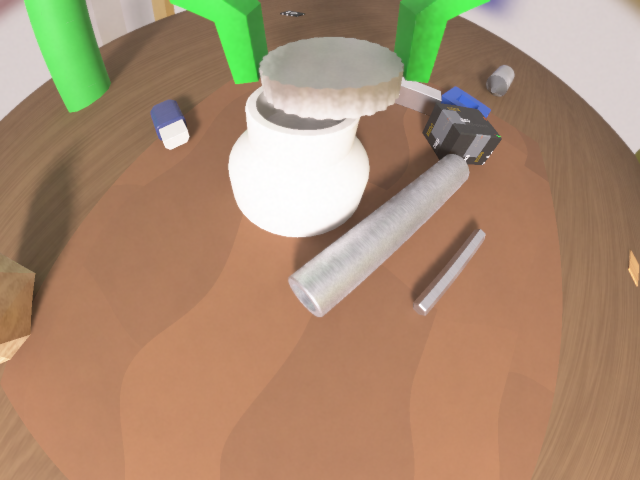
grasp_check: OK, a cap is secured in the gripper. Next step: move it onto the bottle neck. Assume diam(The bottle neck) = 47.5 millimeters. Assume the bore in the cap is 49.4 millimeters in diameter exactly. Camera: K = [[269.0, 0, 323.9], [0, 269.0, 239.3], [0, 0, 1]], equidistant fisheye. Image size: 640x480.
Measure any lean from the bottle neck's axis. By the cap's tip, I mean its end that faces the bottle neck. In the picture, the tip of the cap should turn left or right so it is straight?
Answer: left
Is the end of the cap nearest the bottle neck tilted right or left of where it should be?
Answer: right
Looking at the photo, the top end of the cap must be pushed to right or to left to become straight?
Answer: right
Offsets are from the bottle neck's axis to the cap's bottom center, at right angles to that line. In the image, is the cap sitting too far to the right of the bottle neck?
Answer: Yes
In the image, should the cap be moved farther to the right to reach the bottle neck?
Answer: No
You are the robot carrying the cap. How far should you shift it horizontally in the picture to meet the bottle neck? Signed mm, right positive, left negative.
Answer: -10.2 mm
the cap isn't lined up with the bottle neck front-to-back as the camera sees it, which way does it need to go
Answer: forward, toward the camera
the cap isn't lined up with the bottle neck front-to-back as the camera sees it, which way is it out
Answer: back, away from the camera
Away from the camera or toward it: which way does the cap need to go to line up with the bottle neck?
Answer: toward
